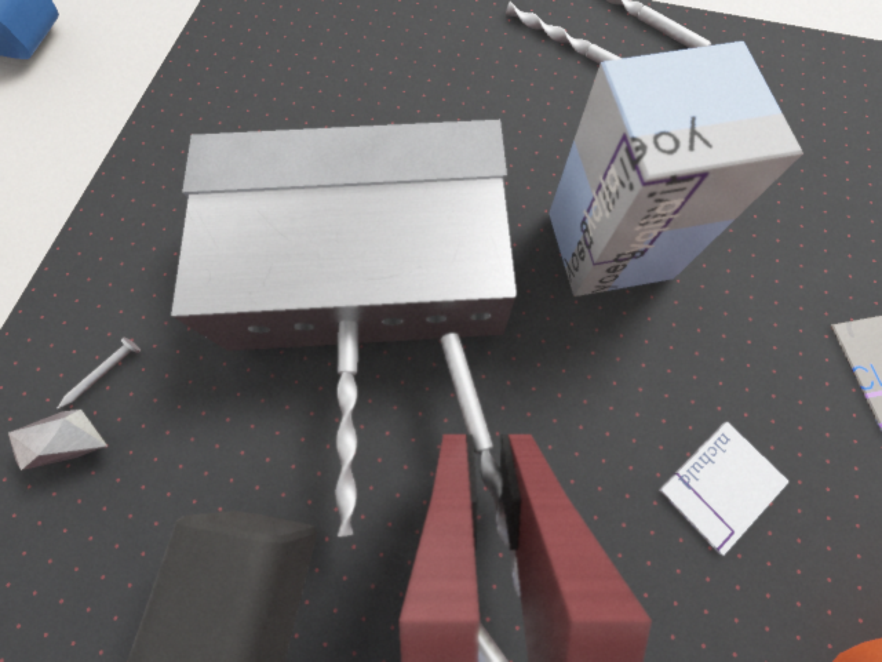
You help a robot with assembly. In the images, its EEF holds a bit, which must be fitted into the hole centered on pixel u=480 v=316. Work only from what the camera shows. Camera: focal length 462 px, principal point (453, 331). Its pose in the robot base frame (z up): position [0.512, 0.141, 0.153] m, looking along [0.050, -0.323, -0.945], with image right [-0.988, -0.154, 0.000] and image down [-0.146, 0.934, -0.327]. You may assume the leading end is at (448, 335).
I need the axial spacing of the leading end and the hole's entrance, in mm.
5.3 mm

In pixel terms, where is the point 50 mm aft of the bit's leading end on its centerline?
(501, 508)

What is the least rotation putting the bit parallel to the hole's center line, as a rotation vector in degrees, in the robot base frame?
[0, 0, -13]

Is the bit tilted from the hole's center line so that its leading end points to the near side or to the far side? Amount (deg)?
near side, 0.8°

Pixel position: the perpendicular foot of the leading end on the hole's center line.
(481, 333)

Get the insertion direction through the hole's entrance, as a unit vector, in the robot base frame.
[0.21, -0.98, 0.00]

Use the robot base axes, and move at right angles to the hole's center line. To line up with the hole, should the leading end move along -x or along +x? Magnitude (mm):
-x, 9.6 mm

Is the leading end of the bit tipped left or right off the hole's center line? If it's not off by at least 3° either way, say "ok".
left

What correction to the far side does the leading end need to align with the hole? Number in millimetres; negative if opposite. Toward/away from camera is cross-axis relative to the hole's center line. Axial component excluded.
-0.3

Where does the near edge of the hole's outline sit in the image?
(480, 312)

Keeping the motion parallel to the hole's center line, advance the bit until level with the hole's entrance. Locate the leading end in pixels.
(447, 319)

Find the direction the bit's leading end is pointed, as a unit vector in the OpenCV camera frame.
[-0.28, -0.91, 0.31]
